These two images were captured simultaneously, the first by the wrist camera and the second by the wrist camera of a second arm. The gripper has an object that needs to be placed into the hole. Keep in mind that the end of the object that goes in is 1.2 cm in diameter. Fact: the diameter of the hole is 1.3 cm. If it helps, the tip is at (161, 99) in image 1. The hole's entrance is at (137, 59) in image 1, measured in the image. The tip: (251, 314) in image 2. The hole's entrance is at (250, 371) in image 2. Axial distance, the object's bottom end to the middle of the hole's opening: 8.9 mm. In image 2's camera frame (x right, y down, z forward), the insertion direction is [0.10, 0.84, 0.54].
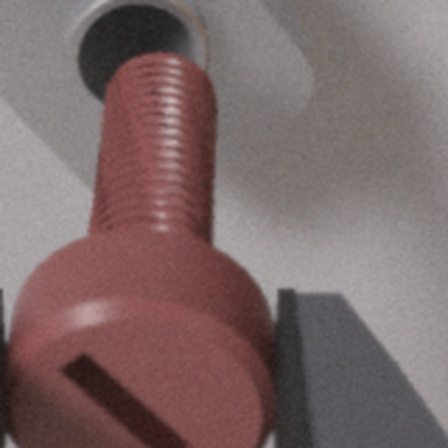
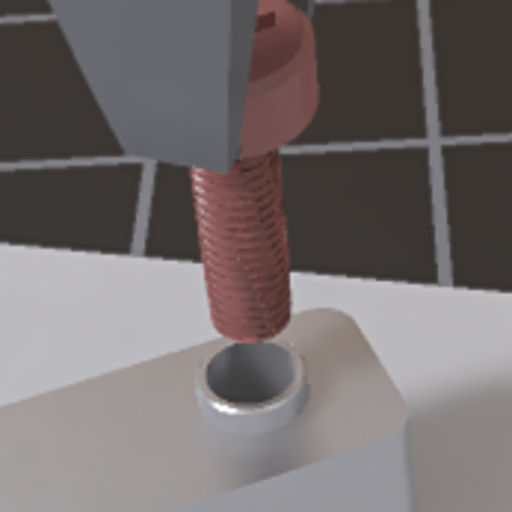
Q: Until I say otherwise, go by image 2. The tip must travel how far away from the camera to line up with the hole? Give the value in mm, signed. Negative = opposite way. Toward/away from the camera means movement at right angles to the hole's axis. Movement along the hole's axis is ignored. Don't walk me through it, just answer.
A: -2
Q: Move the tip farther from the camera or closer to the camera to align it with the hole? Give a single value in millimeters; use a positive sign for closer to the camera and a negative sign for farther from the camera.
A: 2
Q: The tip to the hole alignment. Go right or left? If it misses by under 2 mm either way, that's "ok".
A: ok
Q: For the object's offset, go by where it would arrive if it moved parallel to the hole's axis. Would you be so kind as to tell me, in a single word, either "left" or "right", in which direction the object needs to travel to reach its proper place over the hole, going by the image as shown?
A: left
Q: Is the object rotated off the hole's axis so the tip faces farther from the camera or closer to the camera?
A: farther
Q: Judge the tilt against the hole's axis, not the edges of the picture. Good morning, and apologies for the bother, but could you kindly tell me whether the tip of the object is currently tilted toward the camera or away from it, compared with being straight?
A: Away
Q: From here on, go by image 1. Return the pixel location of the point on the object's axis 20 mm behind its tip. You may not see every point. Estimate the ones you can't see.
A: (152, 208)
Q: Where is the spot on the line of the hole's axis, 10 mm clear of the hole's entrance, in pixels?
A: (140, 103)
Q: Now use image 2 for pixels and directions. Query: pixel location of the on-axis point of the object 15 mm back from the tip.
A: (243, 237)
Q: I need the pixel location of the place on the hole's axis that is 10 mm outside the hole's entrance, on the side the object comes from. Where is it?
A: (243, 318)
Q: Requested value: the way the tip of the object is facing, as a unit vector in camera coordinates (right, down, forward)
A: [0.08, 0.78, 0.62]
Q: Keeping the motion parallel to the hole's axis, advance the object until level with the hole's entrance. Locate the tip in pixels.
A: (257, 361)
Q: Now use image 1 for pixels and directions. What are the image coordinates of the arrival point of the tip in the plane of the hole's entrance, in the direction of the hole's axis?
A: (158, 61)
